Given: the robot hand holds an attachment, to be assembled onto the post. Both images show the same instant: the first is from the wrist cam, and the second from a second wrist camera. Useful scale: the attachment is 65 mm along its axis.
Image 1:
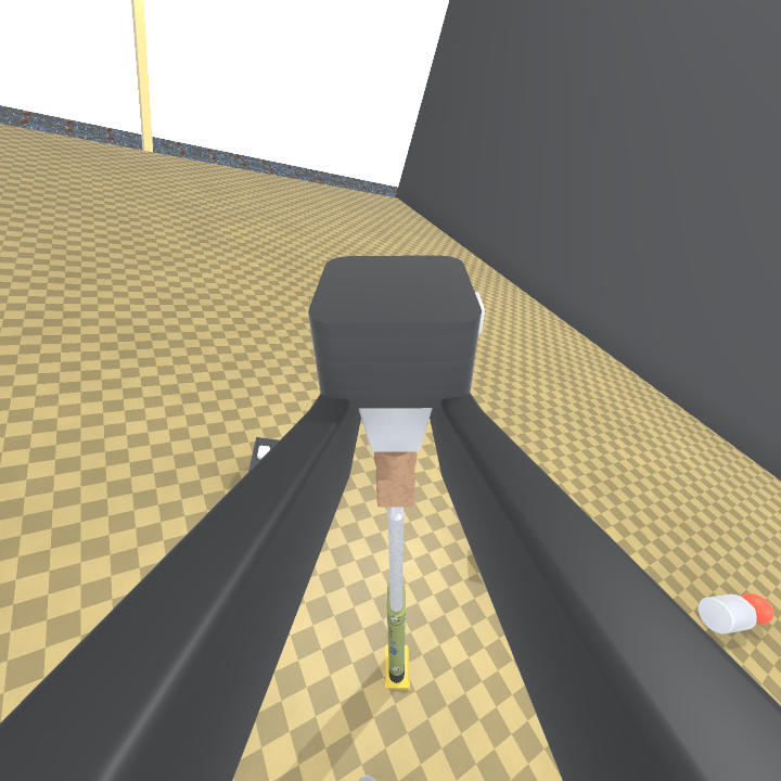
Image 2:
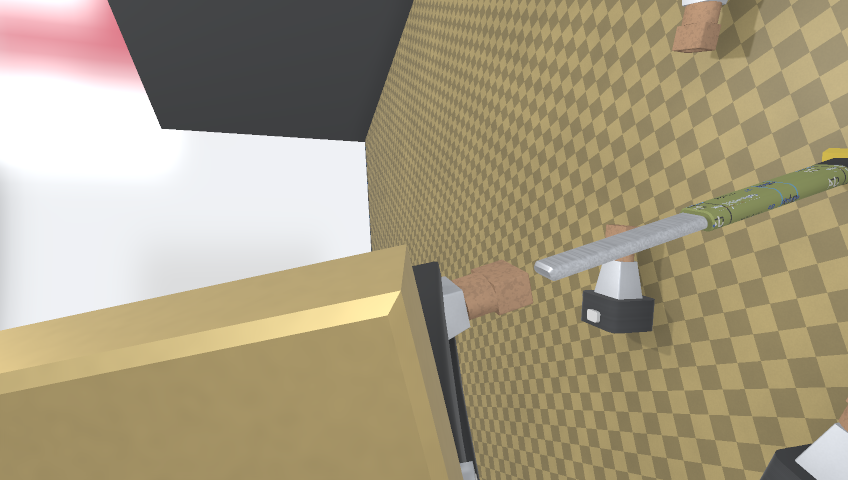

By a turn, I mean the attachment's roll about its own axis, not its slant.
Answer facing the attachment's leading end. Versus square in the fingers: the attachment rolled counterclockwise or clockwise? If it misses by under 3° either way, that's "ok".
ok
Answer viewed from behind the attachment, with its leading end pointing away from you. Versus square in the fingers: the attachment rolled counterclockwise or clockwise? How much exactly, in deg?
0.0°
